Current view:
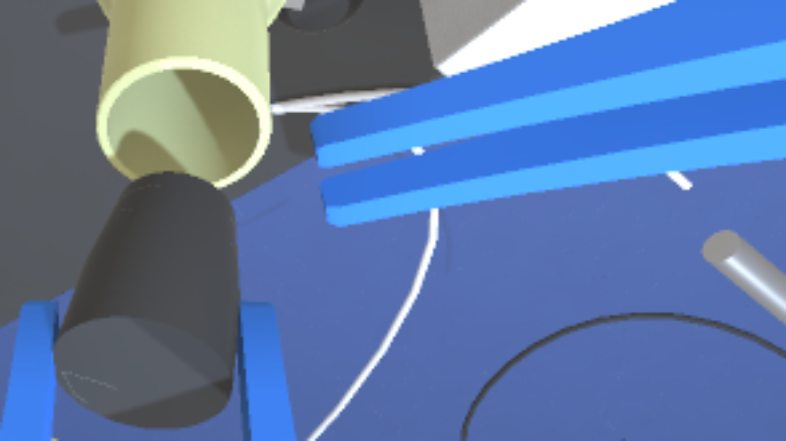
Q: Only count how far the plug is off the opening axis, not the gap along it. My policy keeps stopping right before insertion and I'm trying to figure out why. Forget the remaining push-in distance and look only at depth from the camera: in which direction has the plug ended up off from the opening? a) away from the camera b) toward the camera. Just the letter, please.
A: a

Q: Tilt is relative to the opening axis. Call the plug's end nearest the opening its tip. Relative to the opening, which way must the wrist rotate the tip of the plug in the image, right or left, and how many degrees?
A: Left, 7 degrees
